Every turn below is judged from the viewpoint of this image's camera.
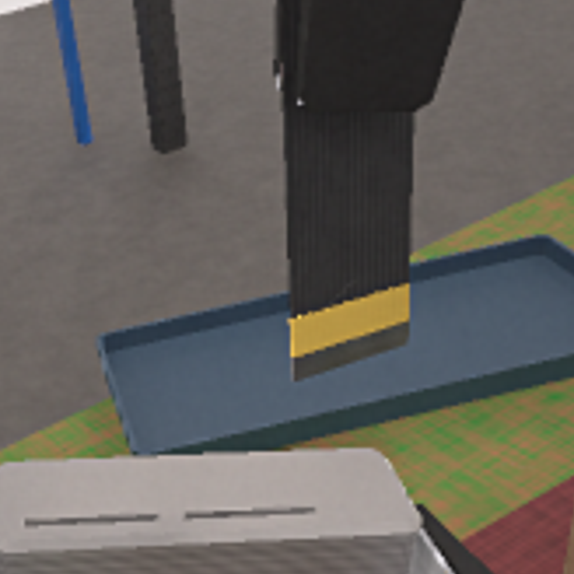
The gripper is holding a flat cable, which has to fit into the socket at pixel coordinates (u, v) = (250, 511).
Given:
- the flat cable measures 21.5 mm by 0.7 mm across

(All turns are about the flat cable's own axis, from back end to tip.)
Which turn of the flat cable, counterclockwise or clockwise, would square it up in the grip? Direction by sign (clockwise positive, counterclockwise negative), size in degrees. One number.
21
